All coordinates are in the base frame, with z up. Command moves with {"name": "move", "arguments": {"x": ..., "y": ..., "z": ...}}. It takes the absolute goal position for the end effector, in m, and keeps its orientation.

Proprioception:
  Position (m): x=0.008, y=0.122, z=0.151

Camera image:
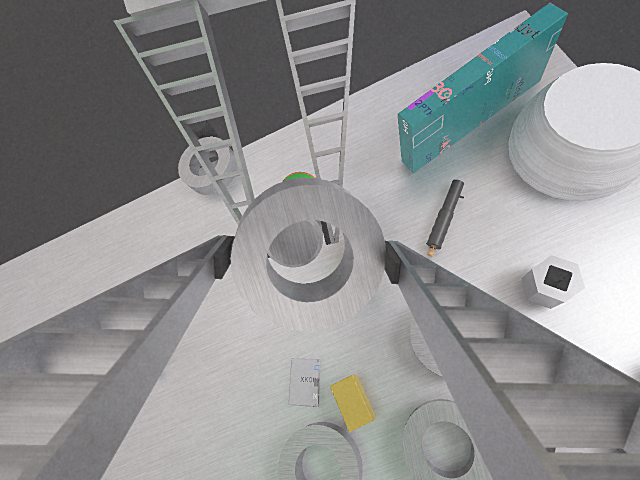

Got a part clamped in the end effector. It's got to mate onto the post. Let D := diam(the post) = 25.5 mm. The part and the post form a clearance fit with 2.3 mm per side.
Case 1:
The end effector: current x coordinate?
0.008
